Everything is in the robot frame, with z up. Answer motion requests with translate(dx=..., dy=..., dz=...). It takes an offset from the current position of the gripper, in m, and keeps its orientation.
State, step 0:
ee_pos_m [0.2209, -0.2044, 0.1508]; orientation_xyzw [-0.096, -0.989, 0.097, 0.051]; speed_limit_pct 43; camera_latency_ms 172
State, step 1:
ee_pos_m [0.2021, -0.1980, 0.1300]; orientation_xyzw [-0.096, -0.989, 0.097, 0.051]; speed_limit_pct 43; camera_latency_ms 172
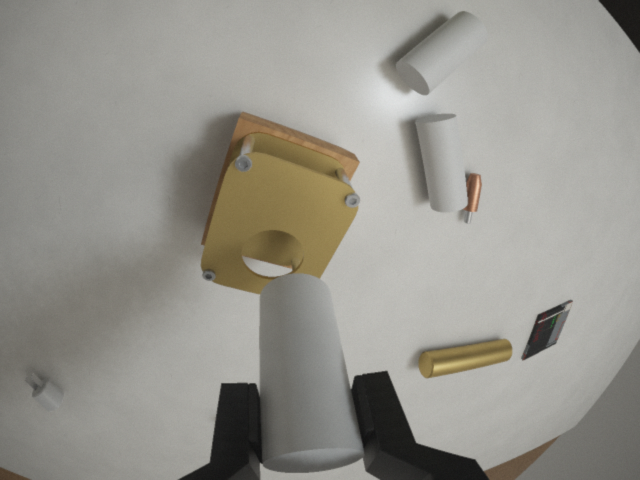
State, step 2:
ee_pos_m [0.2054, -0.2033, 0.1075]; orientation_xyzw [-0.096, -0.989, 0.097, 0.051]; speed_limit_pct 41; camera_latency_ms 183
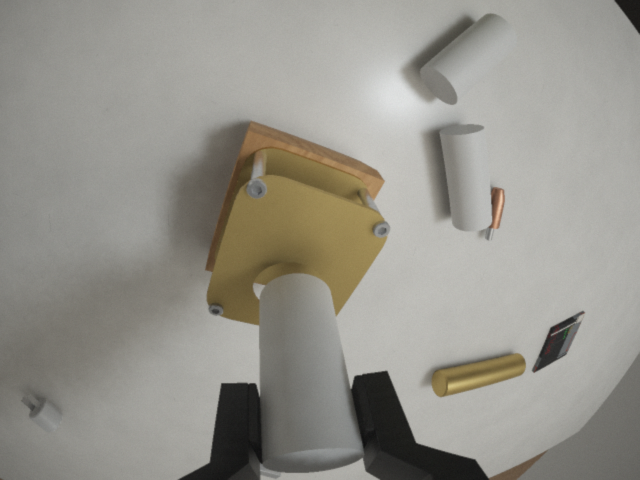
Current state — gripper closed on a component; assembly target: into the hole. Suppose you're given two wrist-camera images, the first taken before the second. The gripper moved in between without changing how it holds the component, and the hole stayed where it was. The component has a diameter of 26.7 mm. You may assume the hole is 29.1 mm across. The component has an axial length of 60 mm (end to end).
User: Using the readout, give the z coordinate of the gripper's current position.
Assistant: 0.1075 m

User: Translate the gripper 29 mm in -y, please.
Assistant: translate(dx=0.0000, dy=-0.0290, dz=0.0000)
